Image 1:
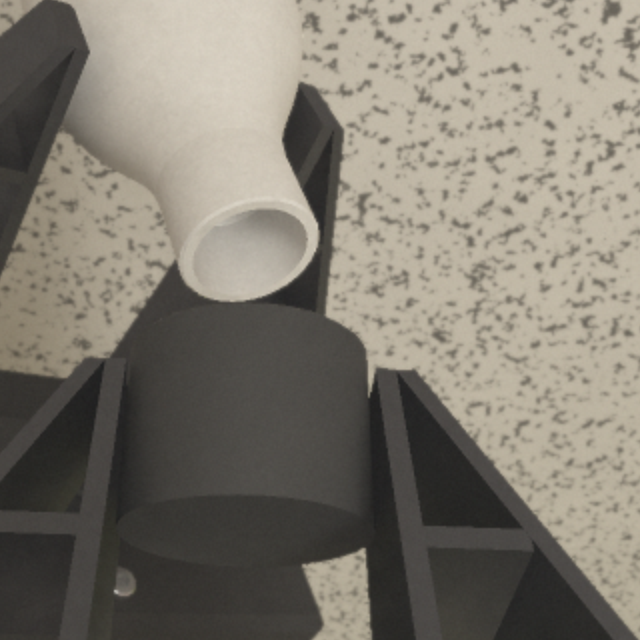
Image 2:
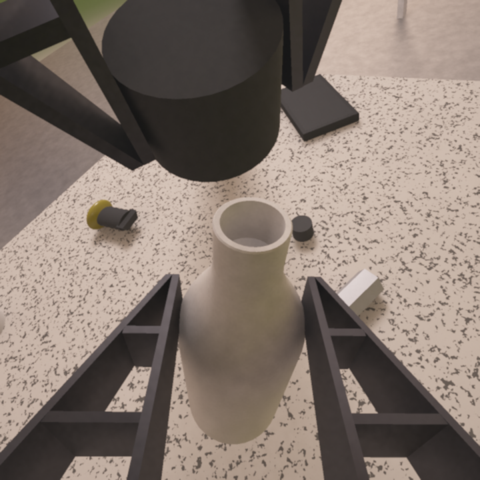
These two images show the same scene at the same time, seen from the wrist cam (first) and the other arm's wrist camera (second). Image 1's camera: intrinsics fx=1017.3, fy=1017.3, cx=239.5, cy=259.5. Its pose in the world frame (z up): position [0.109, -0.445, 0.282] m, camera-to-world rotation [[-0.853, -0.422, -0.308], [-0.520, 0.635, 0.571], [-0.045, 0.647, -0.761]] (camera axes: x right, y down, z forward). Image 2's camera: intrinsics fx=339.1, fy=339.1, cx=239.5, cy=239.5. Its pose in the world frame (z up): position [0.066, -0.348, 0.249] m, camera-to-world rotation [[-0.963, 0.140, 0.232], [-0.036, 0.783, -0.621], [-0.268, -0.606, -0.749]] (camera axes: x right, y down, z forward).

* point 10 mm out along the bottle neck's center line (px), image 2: (257, 177)
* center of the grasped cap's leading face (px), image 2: (213, 126)

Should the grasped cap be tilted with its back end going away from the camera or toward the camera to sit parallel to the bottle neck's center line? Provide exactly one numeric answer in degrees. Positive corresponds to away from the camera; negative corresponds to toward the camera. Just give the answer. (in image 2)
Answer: 20

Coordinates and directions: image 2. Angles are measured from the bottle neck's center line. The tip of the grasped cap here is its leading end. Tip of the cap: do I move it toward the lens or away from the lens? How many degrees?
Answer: Toward the lens, 20°
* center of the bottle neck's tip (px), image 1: (250, 253)
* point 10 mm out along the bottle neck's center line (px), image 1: (279, 327)
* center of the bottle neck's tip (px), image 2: (252, 222)
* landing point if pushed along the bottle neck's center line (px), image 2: (213, 211)
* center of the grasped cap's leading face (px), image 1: (249, 356)

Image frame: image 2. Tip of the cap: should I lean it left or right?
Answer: Left.

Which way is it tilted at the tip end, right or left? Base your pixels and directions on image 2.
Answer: right
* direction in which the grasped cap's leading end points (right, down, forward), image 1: [0.02, -0.86, 0.51]

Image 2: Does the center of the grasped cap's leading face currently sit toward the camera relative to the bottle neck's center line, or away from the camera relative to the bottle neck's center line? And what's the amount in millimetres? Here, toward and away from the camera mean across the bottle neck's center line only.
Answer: away, 2.5 mm
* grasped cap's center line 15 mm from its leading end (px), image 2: (191, 29)
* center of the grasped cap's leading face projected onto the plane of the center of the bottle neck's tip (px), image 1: (200, 220)

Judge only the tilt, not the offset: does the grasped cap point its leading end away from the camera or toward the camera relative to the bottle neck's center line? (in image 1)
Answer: toward

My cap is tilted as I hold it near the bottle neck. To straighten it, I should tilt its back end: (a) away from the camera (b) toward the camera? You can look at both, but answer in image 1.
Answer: b
